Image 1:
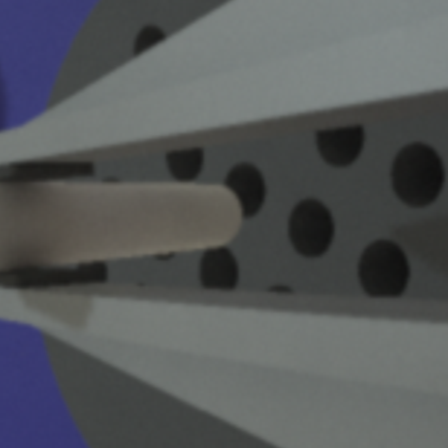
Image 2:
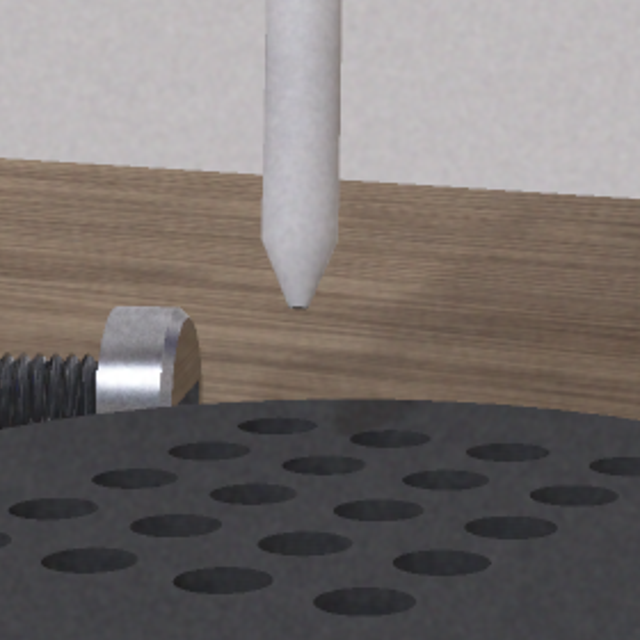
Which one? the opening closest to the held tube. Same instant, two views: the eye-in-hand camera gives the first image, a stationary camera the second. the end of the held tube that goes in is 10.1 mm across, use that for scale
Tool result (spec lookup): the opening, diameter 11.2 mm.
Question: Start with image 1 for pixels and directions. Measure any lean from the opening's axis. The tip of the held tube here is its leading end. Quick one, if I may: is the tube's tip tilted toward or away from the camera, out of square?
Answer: Away
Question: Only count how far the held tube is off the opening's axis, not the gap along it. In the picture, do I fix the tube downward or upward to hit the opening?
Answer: Fix it downward in the picture.
